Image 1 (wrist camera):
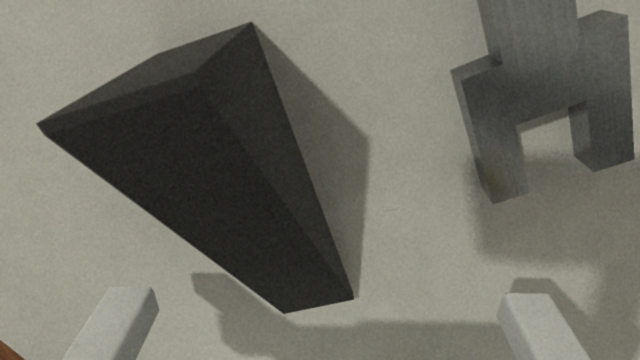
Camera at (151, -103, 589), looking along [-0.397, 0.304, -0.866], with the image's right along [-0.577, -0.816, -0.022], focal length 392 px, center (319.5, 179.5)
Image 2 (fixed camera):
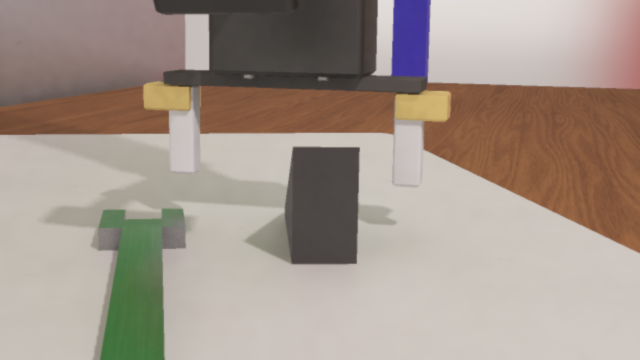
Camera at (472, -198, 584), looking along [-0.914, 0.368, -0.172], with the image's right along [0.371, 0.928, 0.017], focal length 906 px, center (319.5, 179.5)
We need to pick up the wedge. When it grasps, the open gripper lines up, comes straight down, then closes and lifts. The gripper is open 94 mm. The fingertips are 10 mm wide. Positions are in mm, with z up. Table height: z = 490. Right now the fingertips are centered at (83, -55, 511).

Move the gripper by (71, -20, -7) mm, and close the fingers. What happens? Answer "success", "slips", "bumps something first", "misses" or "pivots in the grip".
slips
